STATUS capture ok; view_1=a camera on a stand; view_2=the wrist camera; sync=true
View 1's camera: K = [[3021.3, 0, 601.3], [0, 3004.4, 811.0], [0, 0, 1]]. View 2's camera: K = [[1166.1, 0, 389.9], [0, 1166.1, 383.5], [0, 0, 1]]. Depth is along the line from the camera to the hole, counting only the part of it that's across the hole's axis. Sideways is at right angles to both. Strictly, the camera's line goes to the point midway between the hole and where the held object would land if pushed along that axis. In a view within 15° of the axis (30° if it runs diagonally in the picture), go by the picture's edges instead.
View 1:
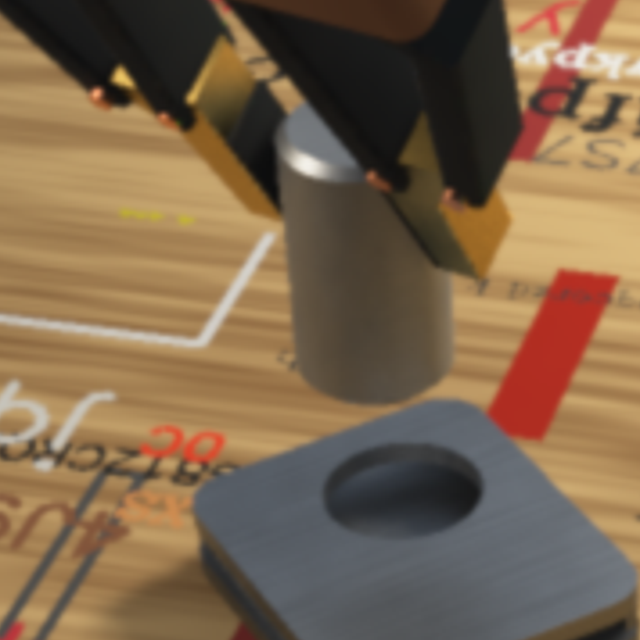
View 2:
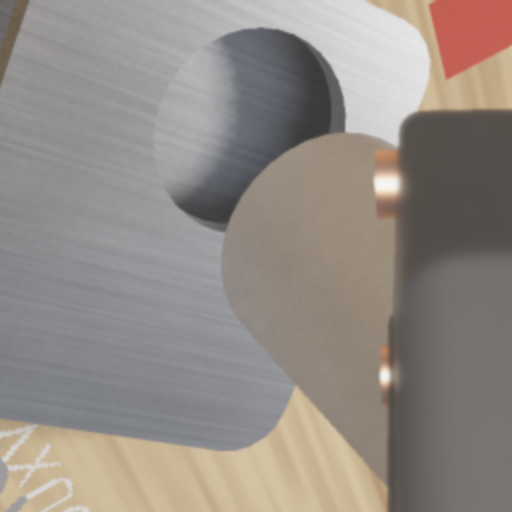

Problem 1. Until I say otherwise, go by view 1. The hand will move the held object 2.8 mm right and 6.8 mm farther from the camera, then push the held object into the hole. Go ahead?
No. Tilt the held object's tail end 2° farther from the camera, pivoting on its tip. Then make that move, and slide it straight in.
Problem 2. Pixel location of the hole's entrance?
[403, 490]
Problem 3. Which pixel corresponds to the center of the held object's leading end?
[376, 363]
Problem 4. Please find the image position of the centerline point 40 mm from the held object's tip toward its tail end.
[364, 186]
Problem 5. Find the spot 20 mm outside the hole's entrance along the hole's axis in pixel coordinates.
[395, 408]
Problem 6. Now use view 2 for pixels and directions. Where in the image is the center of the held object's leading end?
[323, 239]
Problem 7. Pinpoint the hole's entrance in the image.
[254, 134]
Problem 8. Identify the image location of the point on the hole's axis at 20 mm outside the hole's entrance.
[314, 176]
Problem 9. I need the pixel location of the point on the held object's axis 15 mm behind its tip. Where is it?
[380, 290]
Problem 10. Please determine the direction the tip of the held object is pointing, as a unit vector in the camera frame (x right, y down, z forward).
[-0.50, -0.50, 0.71]
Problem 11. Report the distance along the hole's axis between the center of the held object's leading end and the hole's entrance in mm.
35.6 mm
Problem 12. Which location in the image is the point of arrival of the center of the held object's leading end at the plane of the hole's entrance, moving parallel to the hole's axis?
[212, 155]
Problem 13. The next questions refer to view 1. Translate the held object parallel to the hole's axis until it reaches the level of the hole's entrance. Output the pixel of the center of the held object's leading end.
[390, 511]
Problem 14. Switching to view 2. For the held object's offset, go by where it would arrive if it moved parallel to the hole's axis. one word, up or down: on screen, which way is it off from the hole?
down
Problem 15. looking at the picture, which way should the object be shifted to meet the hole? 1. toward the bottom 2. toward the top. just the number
2
